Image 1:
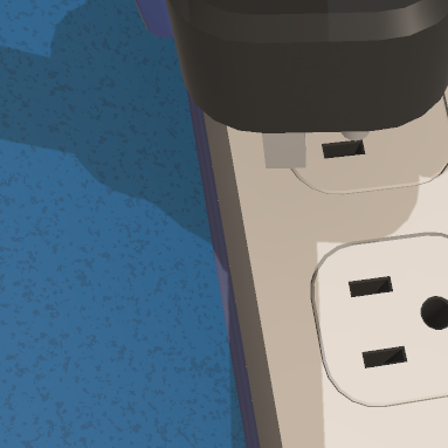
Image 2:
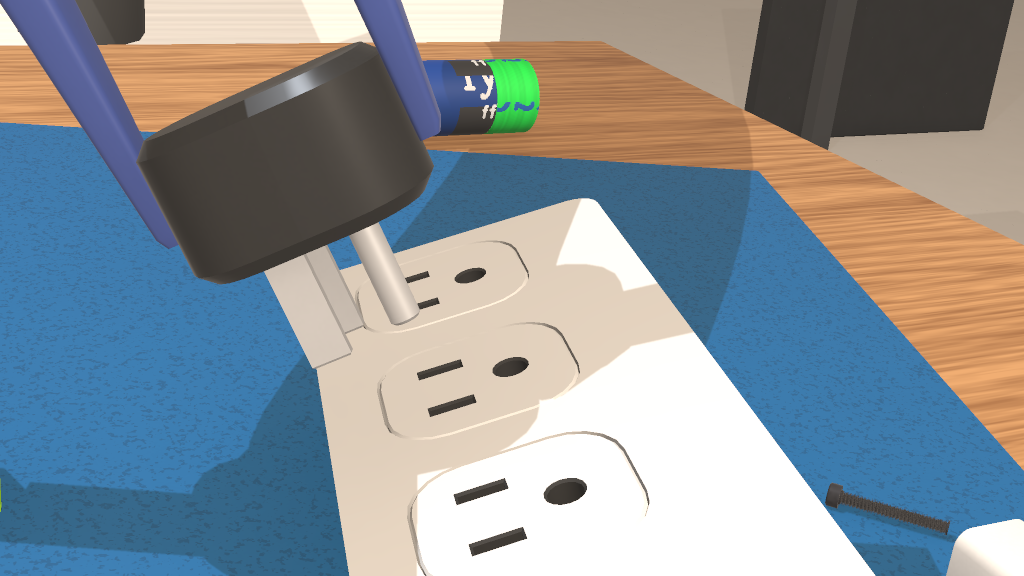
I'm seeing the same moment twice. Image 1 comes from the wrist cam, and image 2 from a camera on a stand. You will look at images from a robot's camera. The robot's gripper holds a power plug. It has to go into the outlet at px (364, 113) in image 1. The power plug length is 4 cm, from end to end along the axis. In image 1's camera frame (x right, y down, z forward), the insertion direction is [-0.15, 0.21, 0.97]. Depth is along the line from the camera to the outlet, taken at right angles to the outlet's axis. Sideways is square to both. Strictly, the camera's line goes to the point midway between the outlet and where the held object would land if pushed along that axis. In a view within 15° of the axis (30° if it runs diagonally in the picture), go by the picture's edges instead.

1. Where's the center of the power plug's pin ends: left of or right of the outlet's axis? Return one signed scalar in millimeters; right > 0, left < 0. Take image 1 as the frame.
-6.0
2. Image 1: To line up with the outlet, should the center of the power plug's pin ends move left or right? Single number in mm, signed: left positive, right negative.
-6.0
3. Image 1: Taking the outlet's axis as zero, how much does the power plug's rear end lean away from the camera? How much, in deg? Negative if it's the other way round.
5.3
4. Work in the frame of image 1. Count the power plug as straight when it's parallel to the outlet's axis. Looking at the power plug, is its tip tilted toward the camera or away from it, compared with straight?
toward
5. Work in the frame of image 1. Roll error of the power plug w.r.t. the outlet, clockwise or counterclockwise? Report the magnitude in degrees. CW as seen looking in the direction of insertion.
10.5° clockwise
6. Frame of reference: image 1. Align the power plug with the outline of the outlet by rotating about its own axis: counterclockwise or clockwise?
counterclockwise
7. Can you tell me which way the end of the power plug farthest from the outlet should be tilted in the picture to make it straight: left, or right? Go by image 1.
Right
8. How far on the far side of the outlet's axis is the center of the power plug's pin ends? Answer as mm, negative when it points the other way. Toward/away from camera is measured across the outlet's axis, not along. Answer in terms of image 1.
-15.9
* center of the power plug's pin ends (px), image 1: (318, 130)
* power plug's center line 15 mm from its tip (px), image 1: (317, 70)
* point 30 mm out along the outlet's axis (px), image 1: (406, 25)
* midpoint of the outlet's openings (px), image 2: (476, 377)
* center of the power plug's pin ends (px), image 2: (371, 333)
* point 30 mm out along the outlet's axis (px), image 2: (428, 212)
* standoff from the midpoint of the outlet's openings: 18.0 mm
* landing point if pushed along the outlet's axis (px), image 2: (403, 433)
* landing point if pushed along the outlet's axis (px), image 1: (301, 173)
